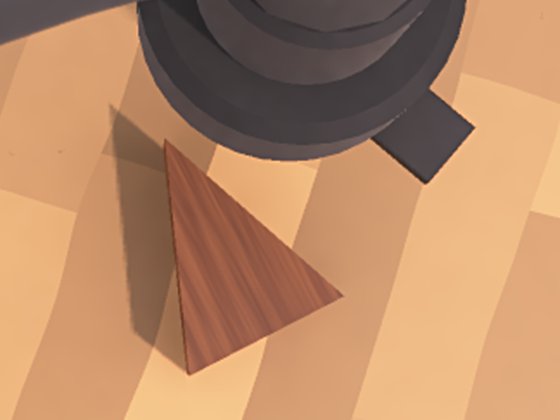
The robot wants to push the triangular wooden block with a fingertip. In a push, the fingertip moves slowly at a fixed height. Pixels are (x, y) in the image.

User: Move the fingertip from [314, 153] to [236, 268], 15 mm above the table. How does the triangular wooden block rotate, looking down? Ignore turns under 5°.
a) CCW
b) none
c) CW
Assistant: b
